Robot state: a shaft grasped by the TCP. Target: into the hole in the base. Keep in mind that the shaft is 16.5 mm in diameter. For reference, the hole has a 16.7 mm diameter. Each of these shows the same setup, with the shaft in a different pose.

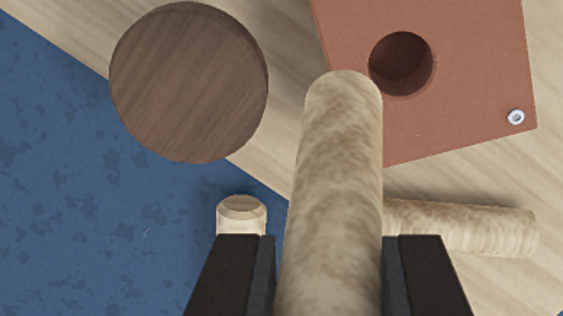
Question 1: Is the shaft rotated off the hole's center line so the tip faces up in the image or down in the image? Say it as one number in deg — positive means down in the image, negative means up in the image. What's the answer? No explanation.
-13.7
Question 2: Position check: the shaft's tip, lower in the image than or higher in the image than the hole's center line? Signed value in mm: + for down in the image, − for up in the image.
-0.7
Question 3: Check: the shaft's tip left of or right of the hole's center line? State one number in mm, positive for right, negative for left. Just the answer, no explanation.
-15.1
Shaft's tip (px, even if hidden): [343, 99]
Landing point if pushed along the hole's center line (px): [341, 62]

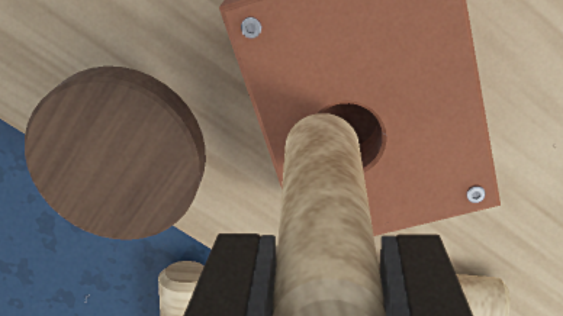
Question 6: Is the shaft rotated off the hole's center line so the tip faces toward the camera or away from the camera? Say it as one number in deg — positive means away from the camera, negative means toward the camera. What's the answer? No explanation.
-1.4
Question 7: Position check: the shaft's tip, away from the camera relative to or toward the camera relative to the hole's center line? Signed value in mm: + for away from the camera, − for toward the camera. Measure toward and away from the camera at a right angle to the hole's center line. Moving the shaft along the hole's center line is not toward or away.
0.0
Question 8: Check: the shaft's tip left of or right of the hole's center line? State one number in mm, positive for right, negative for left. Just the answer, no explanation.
-5.5
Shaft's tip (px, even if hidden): [322, 145]
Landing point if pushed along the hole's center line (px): [322, 140]

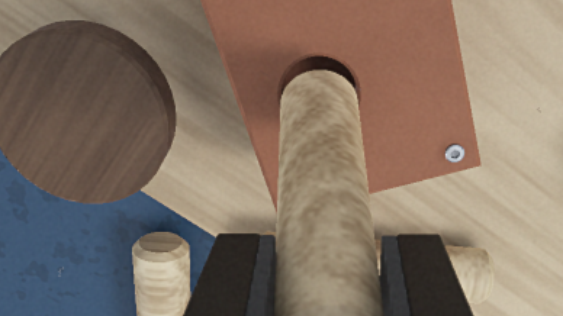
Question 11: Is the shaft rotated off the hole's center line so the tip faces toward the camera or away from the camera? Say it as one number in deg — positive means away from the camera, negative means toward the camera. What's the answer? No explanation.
-13.6
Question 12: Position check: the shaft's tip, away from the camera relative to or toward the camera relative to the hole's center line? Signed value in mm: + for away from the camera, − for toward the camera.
0.0
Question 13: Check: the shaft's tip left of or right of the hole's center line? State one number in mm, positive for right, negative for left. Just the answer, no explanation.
0.0
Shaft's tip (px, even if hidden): [318, 100]
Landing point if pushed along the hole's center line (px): [319, 95]

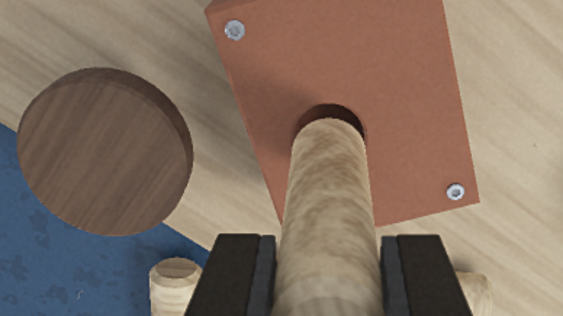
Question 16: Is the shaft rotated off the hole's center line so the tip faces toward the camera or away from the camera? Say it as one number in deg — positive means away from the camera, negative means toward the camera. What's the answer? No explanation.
0.0
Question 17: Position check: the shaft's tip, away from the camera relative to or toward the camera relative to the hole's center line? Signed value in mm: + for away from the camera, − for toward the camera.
0.0
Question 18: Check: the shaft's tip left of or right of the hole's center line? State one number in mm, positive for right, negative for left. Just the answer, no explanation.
0.0
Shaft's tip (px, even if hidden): [328, 150]
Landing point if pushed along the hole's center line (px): [328, 138]

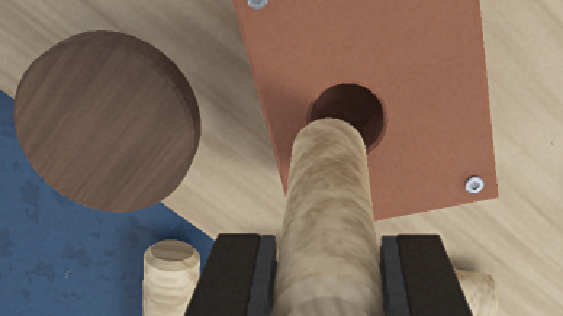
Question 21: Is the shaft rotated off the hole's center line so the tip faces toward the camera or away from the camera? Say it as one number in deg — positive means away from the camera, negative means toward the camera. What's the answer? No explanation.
0.0
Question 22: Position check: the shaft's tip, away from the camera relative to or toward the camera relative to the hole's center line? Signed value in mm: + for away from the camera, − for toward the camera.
6.0
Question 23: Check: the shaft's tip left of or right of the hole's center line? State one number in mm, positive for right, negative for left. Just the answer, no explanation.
-4.3
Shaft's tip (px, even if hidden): [328, 150]
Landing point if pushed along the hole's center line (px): [328, 146]

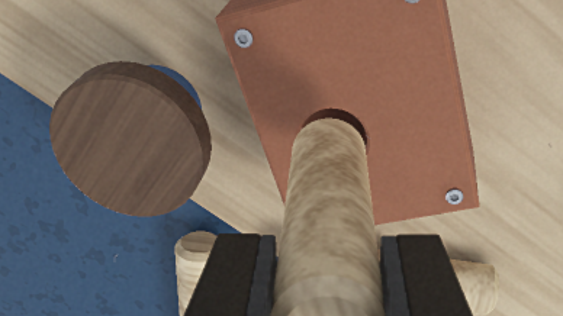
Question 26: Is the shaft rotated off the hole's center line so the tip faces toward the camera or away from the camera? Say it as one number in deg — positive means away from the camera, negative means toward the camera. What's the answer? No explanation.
7.0
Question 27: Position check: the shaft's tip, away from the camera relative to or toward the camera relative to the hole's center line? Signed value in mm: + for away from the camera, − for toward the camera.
-4.5
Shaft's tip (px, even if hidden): [328, 150]
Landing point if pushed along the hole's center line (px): [335, 124]

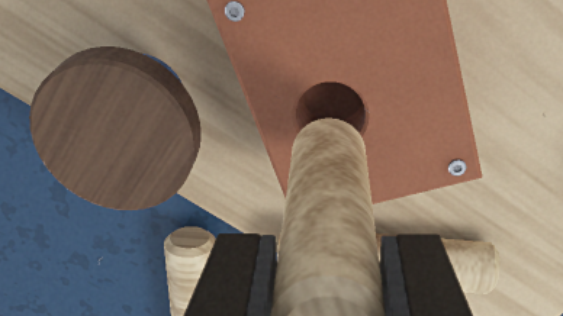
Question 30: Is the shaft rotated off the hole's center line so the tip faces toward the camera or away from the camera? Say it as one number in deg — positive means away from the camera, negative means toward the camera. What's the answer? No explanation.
4.9
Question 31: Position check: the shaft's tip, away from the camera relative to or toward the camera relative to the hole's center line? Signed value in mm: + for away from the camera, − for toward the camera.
2.9
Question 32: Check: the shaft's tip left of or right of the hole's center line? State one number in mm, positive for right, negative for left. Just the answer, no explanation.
0.4
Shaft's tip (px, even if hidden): [328, 150]
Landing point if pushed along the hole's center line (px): [330, 128]
